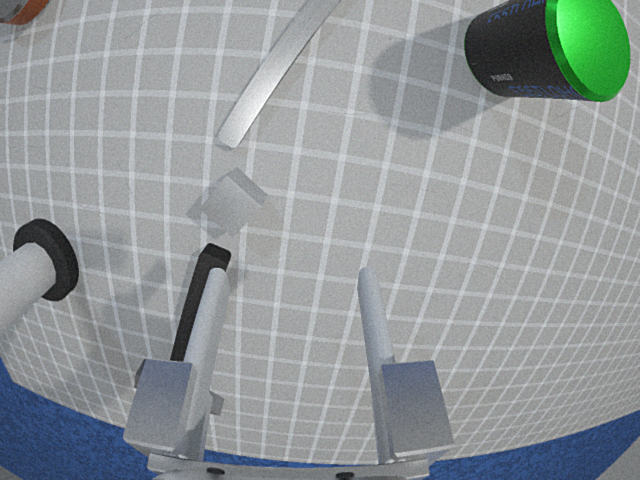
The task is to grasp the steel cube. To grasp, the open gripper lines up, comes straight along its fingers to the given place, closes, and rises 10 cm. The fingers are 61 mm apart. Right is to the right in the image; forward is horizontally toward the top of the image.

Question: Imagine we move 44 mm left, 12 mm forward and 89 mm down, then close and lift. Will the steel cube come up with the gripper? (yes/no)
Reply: yes

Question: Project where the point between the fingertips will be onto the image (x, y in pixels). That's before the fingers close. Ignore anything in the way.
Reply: [237, 203]

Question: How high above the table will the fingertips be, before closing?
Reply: 23 mm

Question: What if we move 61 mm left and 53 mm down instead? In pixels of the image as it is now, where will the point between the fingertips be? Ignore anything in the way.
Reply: [202, 238]

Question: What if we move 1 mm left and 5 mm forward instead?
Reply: [290, 271]

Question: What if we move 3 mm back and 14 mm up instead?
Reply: [291, 304]
